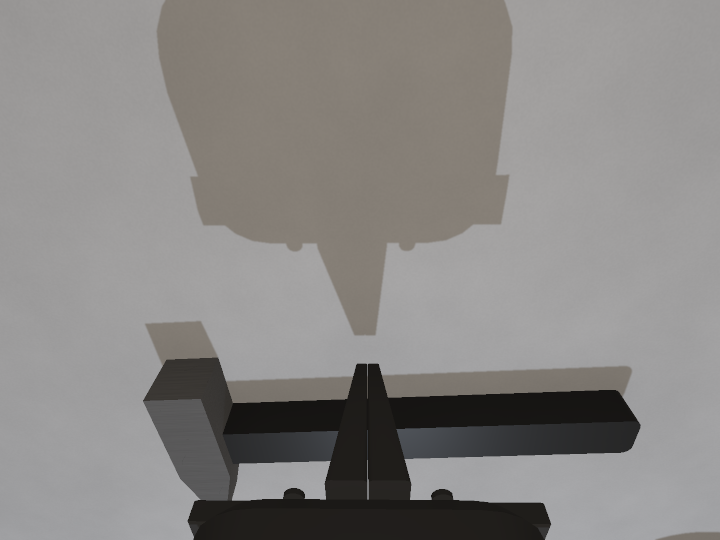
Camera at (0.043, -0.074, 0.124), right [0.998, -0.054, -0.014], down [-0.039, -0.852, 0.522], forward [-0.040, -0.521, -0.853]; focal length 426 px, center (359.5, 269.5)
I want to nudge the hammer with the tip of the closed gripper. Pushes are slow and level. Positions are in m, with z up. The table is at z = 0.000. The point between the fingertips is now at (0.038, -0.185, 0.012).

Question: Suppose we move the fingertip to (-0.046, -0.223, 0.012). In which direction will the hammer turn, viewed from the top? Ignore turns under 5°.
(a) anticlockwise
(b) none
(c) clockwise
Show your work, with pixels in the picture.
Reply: The push goes from (367, 372) to (168, 444).
In the picture, it goes mostly left.
The center of mass is at (230, 434). Projected to the push's height, it's at (228, 438).
The push's line passes above the center of mass.
Pushing left, above the center of mass, turns it counterclockwise.
Answer: a
